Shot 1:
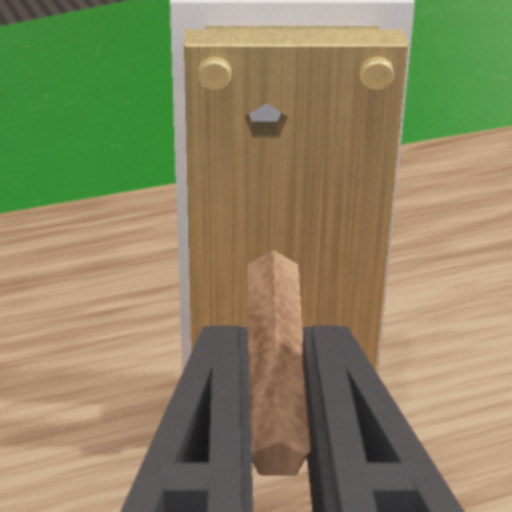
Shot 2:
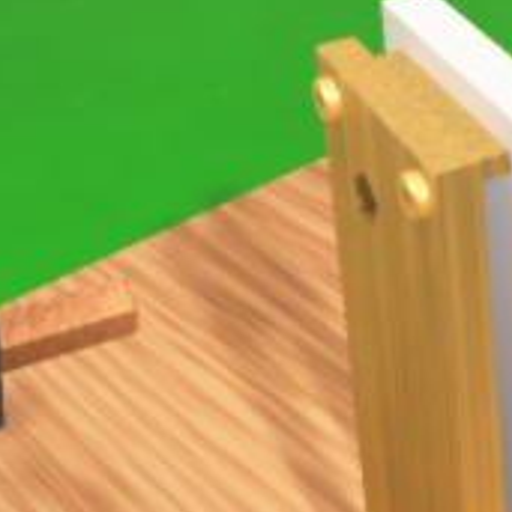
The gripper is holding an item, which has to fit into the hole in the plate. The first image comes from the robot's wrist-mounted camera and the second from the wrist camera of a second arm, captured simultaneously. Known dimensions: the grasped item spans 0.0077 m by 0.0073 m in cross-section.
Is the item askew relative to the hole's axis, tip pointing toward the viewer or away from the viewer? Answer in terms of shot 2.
toward
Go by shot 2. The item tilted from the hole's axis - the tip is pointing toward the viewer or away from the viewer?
toward
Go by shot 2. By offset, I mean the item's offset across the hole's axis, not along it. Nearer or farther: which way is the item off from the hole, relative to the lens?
Farther
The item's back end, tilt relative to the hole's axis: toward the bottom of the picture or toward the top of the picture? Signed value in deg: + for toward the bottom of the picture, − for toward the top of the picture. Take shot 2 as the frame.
-0.2
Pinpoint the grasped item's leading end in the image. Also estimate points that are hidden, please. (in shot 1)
(272, 268)
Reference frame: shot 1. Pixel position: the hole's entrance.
(266, 122)
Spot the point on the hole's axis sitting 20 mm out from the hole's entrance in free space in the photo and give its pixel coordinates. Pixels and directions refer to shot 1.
(270, 189)
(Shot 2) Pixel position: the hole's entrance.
(366, 199)
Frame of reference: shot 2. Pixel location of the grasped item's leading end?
(131, 301)
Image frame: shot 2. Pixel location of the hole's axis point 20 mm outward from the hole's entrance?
(223, 240)
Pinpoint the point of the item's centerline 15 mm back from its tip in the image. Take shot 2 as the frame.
(15, 336)
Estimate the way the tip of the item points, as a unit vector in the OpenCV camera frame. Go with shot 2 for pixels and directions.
[0.92, -0.23, 0.32]
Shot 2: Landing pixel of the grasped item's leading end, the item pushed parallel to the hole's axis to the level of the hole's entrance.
(368, 230)
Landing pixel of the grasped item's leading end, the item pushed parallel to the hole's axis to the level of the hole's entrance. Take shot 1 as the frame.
(264, 145)
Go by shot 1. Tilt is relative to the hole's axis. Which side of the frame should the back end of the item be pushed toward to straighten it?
Right
